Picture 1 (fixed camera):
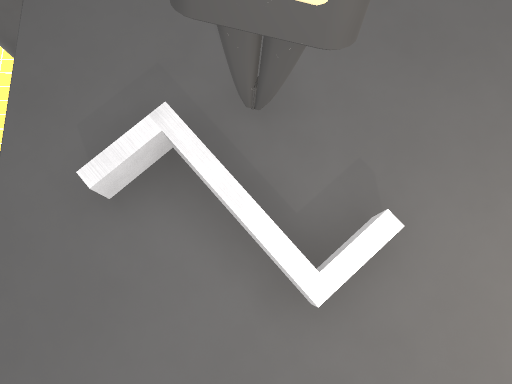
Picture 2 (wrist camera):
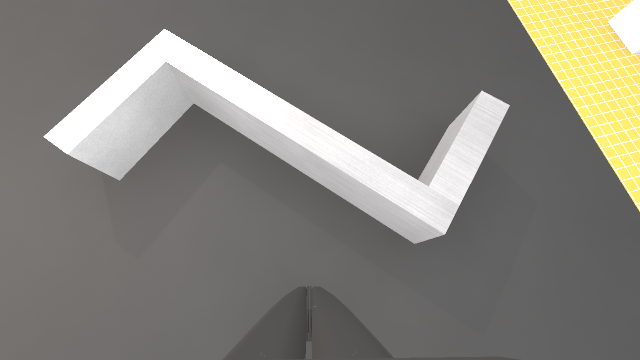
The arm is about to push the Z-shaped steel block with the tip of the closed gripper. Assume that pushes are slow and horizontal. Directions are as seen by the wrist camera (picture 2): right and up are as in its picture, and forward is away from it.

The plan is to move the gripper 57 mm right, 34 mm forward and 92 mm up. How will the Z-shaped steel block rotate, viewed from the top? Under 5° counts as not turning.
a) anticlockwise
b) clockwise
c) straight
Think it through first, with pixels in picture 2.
The push goes from (309, 300) to (409, 115).
In picture 2, it goes mostly up.
The center of mass is at (291, 137). Projected to the push's height, it's at (292, 146).
The push's line passes right of the center of mass.
Pushing up, right of the center of mass, turns it counterclockwise.
Answer: a

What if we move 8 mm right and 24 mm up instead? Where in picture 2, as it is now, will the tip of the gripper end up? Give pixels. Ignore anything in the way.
(326, 246)
